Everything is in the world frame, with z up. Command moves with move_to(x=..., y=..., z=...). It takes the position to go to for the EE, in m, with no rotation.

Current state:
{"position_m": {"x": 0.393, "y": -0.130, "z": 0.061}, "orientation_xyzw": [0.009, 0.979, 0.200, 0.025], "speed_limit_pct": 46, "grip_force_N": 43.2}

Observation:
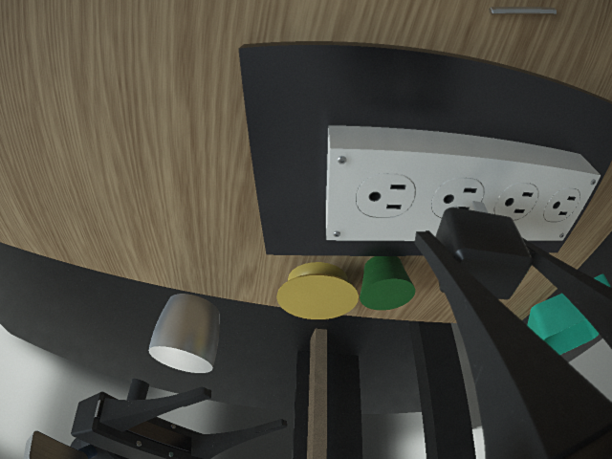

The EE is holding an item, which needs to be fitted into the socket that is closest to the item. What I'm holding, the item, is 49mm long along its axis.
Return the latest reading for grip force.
43.2 N
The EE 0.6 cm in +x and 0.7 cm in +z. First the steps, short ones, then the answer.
Now at {"x": 0.393, "y": -0.130, "z": 0.061}
Move by {"x": 0.006, "y": 0.000, "z": 0.007}
x: 0.393 + 0.006 = 0.399
y: -0.130 + 0.000 = -0.130
z: 0.061 + 0.007 = 0.068
Answer: move_to(x=0.399, y=-0.130, z=0.068)
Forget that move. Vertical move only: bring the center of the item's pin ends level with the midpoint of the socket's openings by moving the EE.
move_to(x=0.393, y=-0.130, z=0.053)
